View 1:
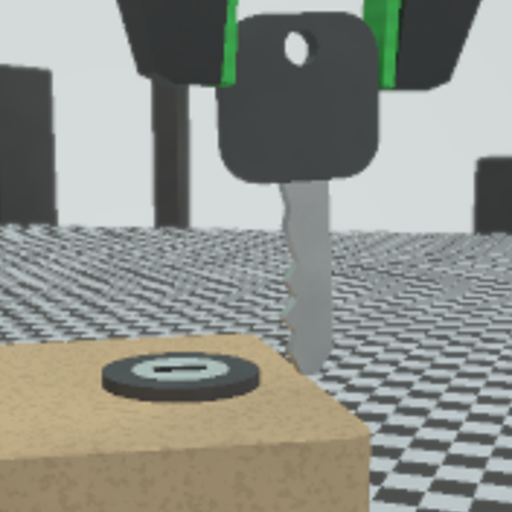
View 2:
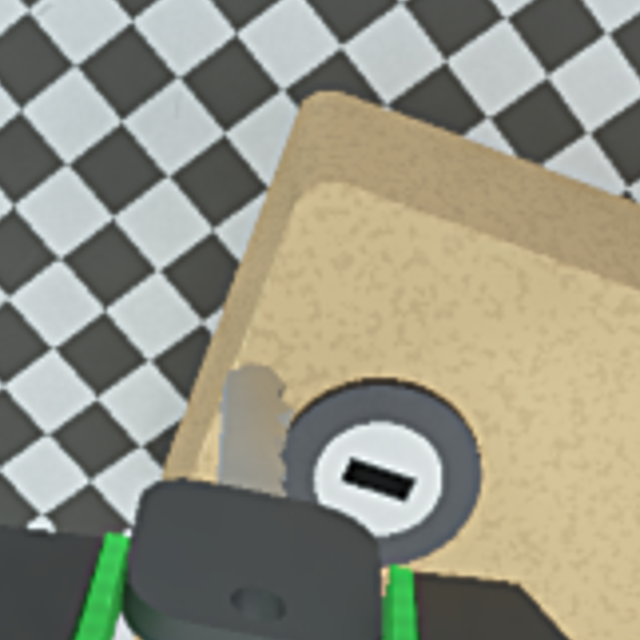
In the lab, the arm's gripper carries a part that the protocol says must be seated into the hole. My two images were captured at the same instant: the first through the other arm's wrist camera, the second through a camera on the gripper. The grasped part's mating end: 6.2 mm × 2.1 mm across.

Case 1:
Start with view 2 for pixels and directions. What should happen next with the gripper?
Tilt the part's tail end 2° to the near side, pivoting on its leading end. Turn it 6° clockwise, as seen from its tail end. Move the part 11 mm right and 11 mm to the far side. Then push it straight in.
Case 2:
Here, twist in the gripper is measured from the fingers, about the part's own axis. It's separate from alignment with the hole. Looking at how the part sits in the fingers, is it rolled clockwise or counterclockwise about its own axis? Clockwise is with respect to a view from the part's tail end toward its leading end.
Clockwise
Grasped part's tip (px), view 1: [307, 373]
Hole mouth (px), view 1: [180, 368]
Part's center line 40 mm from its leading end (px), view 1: [295, 31]
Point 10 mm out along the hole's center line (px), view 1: [179, 290]
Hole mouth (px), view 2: [378, 480]
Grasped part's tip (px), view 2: [258, 374]
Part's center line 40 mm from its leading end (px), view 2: [253, 637]
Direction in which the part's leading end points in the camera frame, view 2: [0.01, -0.45, 0.89]
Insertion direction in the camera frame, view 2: [0.04, -0.42, 0.91]
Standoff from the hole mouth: 0 mm
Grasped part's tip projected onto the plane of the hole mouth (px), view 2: [258, 373]
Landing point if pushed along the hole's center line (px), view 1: [307, 375]
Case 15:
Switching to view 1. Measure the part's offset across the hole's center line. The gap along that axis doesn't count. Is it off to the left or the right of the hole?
right
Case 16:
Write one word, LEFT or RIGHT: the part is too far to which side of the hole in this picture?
RIGHT
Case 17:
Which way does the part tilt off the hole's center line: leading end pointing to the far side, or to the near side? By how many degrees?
Near side, 1°
